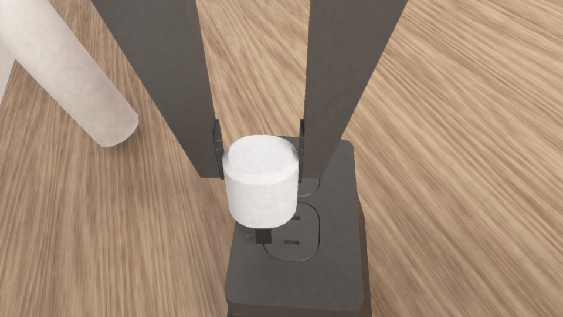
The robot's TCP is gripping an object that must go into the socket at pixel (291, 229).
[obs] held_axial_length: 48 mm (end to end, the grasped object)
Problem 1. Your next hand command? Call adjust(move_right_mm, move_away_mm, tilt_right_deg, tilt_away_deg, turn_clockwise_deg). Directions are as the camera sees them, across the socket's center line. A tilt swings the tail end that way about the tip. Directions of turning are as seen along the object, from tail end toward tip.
adjust(12.2, 5.0, 0, -1, 4)
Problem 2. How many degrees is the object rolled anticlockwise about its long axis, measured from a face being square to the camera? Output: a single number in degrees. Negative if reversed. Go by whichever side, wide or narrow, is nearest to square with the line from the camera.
-4
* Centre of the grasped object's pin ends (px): (264,229)
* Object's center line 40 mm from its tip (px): (261,168)
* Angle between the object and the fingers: 2°
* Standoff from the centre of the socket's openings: 8 mm
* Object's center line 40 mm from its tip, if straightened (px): (261,170)
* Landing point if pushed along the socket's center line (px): (264,239)
